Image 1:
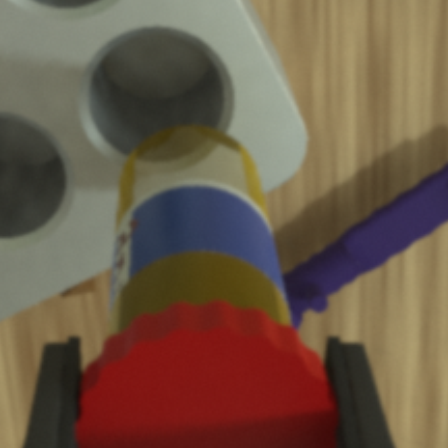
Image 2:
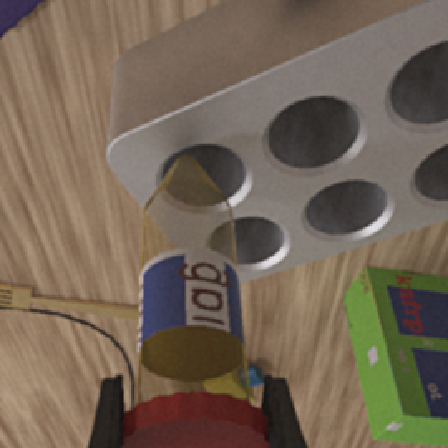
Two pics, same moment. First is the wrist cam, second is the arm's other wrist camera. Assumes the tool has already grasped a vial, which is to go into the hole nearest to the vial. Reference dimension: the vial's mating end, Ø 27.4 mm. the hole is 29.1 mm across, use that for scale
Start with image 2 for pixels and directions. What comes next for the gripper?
Shift the vial 0.0058 m right and 0.0090 m away from the camera. Then push it straight in.
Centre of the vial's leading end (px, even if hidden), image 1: (186, 141)
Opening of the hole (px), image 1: (156, 102)
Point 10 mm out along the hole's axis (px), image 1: (156, 118)
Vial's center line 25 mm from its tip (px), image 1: (189, 191)
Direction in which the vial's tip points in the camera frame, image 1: [0.00, -0.41, 0.91]
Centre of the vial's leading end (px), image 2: (185, 163)
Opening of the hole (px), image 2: (203, 181)
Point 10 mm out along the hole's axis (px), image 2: (205, 202)
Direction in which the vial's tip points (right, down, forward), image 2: [0.00, -0.78, 0.63]
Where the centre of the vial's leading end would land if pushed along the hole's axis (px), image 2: (185, 162)
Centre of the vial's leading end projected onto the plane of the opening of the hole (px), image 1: (186, 140)
